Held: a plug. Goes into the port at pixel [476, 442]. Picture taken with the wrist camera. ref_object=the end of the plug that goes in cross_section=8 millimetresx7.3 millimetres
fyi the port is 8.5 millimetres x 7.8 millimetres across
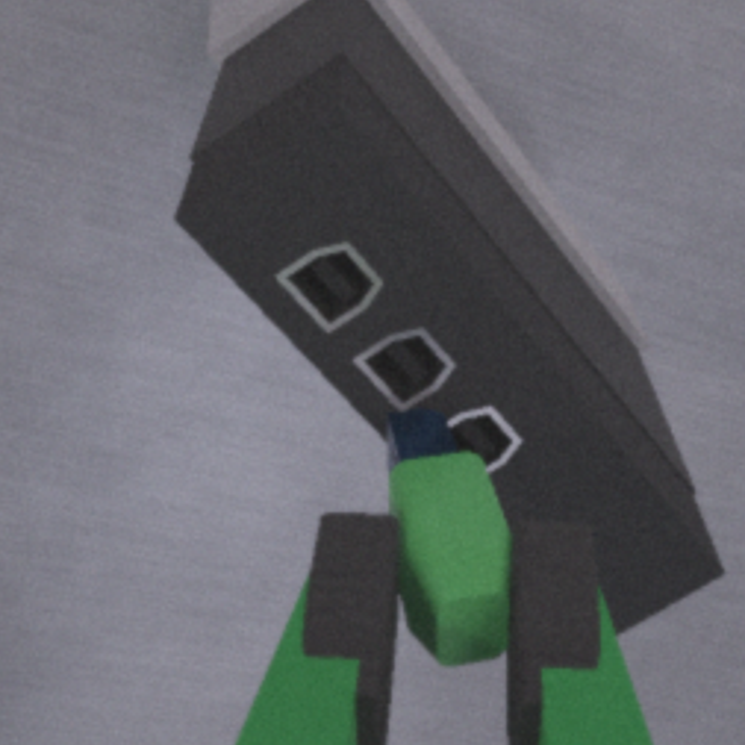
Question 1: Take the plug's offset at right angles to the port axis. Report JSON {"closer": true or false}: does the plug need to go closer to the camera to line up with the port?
{"closer": false}
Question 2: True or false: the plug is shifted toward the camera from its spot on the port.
True
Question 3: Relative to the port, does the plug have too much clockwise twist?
Yes.
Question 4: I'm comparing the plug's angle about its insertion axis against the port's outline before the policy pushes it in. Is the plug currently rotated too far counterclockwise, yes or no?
No.
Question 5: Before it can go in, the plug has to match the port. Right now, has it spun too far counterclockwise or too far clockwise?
clockwise
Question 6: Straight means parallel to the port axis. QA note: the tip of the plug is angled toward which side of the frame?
Left
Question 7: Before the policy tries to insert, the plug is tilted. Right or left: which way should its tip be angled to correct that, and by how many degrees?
Right, 8.1 degrees
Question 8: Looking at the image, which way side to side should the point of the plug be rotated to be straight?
Right
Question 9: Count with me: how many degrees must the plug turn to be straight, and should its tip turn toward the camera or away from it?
2.1 degrees, toward the camera.
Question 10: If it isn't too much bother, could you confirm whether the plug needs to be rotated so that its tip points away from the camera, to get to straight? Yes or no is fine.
No
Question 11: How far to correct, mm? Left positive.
-7.7 mm
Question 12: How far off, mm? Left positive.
7.7 mm
